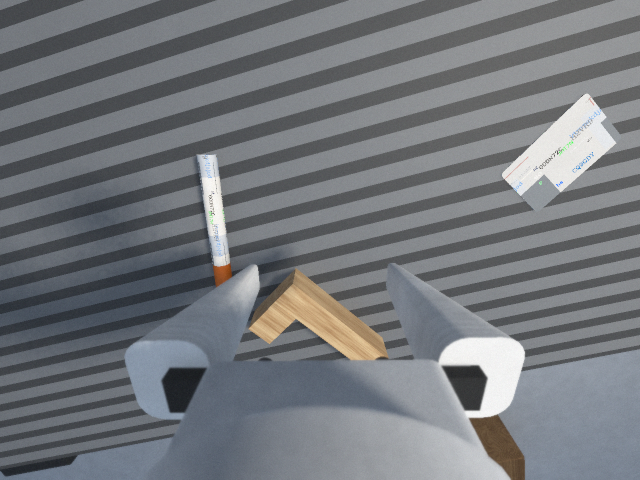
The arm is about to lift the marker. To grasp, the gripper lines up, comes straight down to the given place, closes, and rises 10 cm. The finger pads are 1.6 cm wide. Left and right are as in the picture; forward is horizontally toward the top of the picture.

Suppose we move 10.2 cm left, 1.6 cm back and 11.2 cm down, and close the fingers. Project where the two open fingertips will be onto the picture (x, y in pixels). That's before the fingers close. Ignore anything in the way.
(176, 237) and (252, 236)

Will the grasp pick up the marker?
Yes

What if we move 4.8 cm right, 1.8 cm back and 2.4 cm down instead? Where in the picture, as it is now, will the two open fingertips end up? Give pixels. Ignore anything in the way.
(340, 285) and (448, 283)

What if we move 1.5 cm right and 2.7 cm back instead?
(286, 317) and (408, 316)
